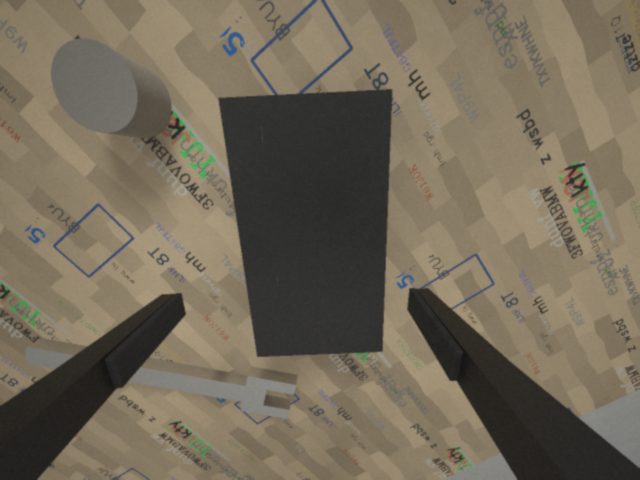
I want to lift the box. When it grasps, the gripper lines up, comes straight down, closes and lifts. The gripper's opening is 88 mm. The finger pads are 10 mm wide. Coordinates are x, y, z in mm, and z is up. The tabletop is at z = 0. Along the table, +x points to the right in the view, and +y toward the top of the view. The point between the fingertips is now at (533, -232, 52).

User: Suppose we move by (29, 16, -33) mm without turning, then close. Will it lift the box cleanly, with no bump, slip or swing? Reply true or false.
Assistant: false

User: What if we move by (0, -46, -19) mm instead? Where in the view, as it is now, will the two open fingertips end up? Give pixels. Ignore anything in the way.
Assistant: (217, 360) and (385, 356)

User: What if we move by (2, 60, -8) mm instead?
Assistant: (174, 142) and (423, 136)

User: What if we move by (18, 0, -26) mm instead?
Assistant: (248, 274) and (426, 270)

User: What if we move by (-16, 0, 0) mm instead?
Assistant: (143, 303) and (366, 298)

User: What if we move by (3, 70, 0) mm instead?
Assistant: (156, 106) and (440, 99)

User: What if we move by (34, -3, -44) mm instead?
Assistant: (285, 265) and (440, 262)

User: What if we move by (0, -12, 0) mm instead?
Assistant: (189, 329) and (404, 324)
